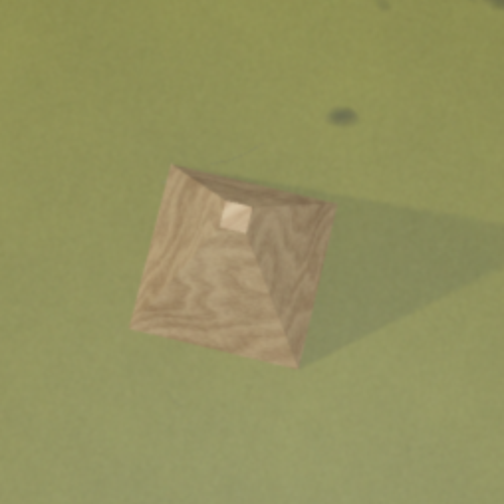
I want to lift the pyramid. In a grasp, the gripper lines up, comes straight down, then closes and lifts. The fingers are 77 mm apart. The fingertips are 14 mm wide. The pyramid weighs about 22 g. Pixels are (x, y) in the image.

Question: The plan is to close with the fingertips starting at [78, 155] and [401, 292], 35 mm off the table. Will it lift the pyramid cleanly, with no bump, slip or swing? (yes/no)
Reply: yes
